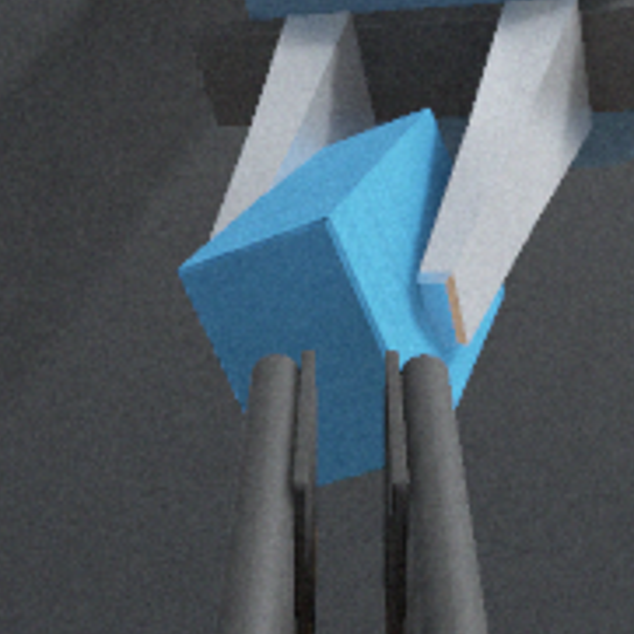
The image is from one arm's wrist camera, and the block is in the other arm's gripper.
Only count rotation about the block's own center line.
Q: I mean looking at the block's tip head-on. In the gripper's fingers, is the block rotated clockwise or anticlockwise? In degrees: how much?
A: 17 degrees anticlockwise
